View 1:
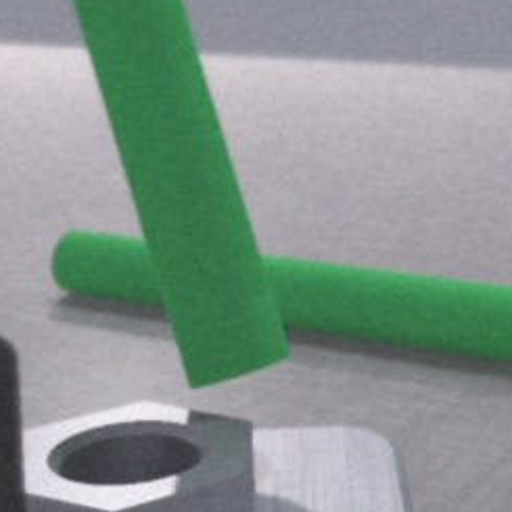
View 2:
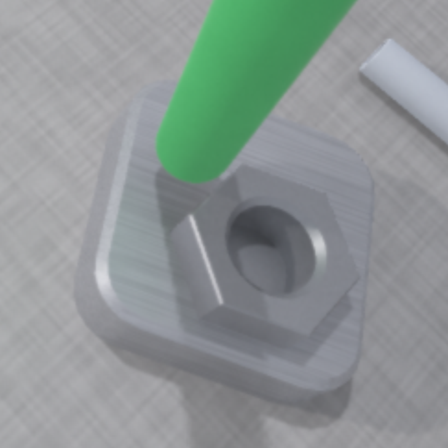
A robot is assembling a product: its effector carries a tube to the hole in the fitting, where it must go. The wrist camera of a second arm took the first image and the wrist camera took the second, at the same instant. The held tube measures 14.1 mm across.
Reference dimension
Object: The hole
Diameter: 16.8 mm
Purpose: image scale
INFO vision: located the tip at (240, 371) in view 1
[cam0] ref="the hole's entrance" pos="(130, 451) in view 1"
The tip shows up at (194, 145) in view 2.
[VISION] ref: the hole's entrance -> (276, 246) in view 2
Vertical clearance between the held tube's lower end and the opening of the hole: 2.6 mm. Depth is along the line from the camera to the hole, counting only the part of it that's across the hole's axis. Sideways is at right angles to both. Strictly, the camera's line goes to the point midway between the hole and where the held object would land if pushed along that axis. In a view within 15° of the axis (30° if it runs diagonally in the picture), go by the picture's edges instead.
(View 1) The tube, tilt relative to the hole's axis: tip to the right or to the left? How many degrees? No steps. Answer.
Right, 14°

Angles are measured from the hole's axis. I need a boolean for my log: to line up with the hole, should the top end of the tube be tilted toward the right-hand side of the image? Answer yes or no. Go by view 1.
yes

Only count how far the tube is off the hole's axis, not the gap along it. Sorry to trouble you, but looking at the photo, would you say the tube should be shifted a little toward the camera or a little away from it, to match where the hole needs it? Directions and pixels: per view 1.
toward

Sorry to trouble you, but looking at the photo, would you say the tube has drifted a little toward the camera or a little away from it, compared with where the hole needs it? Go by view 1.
away

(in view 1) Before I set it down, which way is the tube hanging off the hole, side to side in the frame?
Right

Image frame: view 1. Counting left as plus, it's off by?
-14.2 mm

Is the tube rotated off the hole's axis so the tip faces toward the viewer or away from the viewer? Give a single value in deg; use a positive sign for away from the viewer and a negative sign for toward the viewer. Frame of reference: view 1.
-15

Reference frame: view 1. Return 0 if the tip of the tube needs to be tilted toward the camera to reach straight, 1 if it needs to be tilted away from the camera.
1
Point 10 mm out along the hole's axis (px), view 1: (126, 371)
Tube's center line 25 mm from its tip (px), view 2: (216, 107)
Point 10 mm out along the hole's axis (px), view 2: (304, 226)
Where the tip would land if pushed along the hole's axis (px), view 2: (188, 151)
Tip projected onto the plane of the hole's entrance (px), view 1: (241, 389)

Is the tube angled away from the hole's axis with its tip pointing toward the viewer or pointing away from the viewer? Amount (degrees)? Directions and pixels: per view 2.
Away, 20°

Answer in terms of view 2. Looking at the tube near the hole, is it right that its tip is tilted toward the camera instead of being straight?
No
